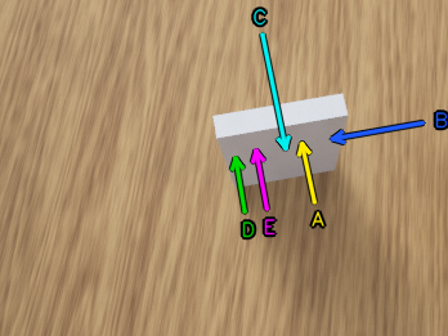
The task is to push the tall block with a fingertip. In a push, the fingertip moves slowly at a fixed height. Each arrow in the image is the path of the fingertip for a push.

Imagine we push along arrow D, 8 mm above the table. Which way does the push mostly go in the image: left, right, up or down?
up

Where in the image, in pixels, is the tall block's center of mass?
[282, 146]

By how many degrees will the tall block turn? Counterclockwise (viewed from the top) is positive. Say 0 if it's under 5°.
-31
